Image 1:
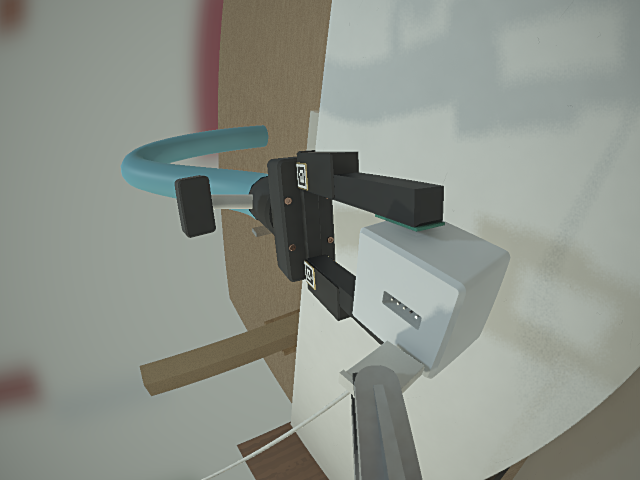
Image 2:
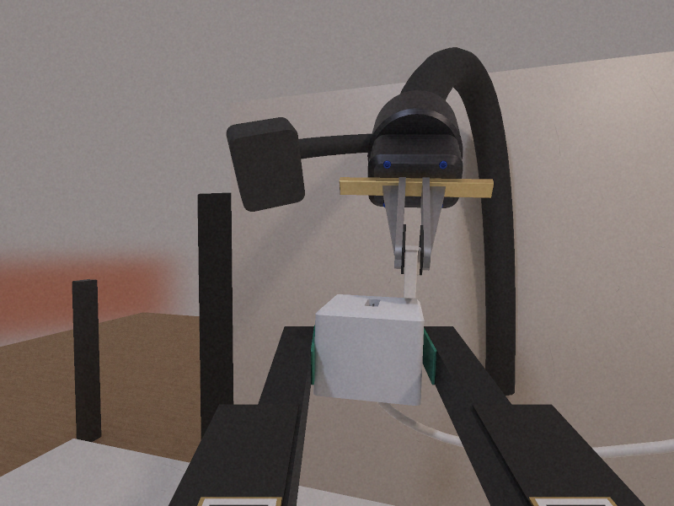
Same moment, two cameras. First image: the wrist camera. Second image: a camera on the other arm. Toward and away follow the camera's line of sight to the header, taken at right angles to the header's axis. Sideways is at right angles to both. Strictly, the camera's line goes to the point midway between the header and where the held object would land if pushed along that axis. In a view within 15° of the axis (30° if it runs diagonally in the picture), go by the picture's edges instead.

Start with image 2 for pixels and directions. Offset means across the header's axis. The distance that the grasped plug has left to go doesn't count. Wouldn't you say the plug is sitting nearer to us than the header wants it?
No
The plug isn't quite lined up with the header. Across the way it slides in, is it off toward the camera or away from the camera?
away
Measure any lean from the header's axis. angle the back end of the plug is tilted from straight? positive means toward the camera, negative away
-6.5°
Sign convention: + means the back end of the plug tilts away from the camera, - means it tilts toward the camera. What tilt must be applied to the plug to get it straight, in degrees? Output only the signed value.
-6.5
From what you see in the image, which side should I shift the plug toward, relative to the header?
The left
